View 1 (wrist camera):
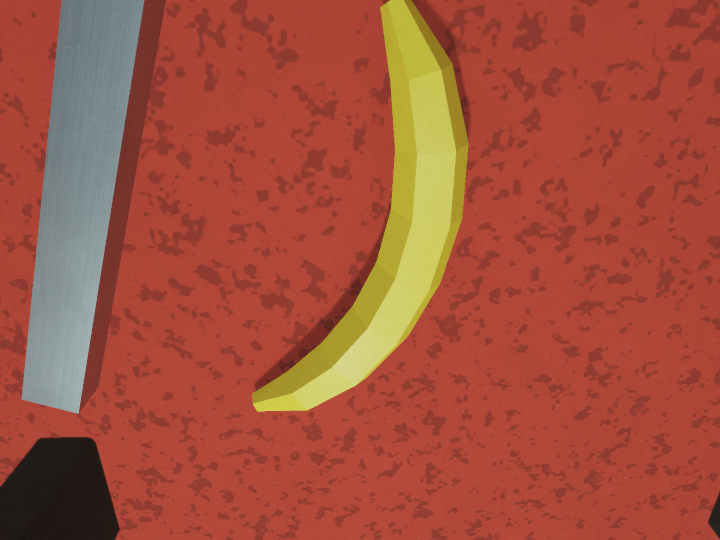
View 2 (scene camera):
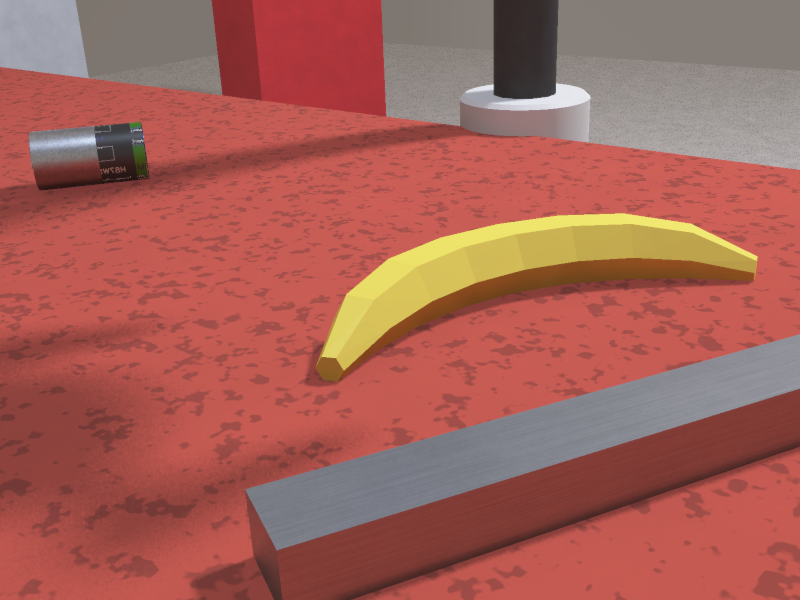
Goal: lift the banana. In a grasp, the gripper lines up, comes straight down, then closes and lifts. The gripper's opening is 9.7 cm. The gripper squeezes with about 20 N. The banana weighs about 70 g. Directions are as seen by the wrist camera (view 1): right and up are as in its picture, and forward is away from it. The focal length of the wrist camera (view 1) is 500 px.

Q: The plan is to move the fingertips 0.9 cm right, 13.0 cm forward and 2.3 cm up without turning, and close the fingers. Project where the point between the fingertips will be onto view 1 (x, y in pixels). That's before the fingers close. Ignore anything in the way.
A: (404, 295)

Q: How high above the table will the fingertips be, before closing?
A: 0.9 cm

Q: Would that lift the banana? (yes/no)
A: yes

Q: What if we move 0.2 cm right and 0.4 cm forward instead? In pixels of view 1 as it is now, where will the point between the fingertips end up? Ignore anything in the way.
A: (427, 472)

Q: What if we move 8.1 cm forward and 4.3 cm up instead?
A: (388, 240)

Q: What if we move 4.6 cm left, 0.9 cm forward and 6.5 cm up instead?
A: (150, 90)

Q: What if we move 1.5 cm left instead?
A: (324, 482)
